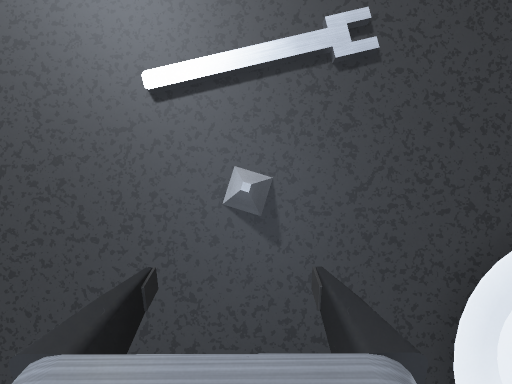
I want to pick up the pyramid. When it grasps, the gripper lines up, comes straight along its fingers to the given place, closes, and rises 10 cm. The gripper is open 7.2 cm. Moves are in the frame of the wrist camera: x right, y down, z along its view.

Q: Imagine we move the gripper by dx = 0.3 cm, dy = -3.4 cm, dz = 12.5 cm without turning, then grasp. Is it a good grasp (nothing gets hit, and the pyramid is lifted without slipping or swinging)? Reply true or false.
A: true
